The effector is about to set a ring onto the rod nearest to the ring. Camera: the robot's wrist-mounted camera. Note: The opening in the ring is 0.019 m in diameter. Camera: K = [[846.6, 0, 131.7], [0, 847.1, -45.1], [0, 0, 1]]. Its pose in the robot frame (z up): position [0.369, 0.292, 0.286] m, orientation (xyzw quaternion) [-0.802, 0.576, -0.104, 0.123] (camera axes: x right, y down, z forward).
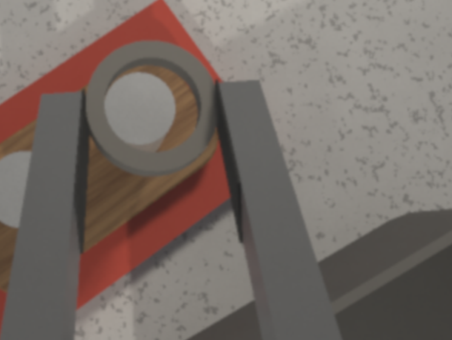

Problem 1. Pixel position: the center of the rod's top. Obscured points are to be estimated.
[139, 108]

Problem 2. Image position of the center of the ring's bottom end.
[150, 110]

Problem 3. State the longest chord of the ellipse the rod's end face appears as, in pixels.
72

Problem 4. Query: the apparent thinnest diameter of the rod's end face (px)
71

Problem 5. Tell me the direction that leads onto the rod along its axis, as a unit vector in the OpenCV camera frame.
[-0.03, 0.32, 0.95]

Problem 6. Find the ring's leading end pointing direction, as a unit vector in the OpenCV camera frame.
[-0.09, 0.45, 0.89]

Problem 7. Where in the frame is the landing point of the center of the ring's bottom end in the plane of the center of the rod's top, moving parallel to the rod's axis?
[142, 136]

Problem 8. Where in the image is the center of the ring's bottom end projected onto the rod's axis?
[147, 75]

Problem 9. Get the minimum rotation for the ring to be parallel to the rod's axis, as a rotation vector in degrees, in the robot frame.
[-1, -9, 0]

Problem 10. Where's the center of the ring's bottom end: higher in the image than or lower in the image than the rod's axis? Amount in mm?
7.1 mm lower

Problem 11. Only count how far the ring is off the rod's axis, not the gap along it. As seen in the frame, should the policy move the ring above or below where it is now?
Above

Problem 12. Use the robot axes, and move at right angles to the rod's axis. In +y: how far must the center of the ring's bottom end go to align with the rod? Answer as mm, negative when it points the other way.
2.8

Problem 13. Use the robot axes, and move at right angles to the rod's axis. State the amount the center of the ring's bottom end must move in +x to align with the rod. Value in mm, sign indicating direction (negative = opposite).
6.6

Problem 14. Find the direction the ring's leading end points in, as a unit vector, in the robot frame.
[-0.16, 0.01, -0.99]

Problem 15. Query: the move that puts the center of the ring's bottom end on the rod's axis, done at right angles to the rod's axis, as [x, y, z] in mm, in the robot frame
[6.6, 2.8, 0.0]
